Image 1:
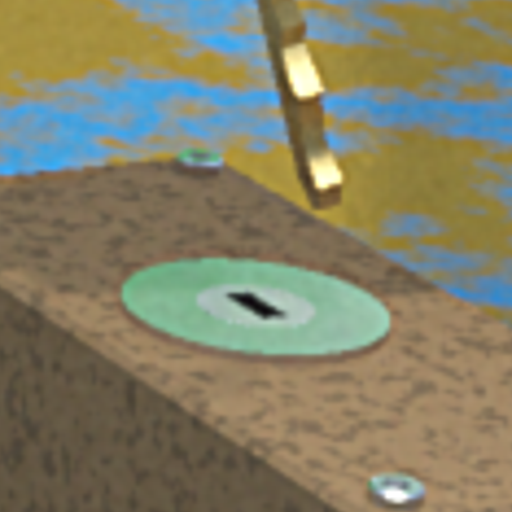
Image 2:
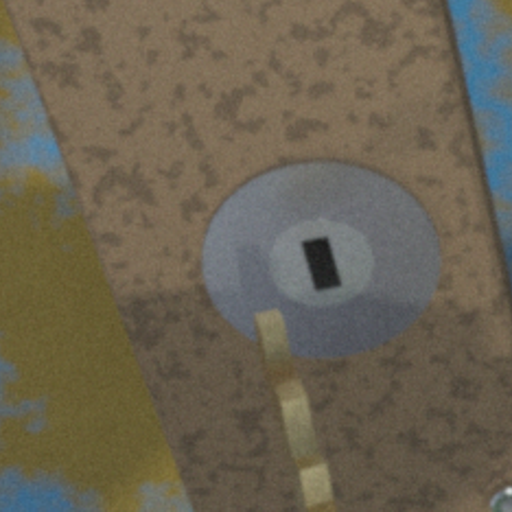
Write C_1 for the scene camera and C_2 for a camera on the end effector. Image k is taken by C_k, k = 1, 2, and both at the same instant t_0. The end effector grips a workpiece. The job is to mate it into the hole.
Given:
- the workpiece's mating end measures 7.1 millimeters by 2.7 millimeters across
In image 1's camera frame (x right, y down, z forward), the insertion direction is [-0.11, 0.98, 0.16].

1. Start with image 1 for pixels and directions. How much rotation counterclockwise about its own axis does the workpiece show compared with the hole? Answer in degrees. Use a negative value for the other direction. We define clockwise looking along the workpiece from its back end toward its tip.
-13

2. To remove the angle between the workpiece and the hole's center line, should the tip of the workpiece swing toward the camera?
no

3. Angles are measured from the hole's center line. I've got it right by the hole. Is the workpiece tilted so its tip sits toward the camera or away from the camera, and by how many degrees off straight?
Tip toward the camera, 2°

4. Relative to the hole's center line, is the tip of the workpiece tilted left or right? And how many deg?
right, 20°
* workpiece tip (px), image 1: [327, 206]
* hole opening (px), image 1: [255, 305]
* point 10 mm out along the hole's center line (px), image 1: [266, 218]
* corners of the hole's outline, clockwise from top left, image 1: [223, 295], [249, 292], [288, 316], [262, 319]
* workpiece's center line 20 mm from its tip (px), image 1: [285, 31]
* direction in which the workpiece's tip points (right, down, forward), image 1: [0.22, 0.97, 0.10]
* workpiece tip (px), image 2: [265, 317]
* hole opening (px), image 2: [321, 263]
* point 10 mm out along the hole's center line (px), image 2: [318, 321]
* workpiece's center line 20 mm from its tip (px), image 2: [310, 478]
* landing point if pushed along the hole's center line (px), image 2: [273, 247]
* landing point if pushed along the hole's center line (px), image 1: [314, 312]

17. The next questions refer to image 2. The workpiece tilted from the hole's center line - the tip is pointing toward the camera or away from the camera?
toward

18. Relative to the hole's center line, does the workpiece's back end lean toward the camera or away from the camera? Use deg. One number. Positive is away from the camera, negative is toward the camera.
9

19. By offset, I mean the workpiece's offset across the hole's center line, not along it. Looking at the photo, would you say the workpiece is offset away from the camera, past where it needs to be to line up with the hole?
No

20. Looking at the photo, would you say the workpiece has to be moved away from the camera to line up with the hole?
Yes
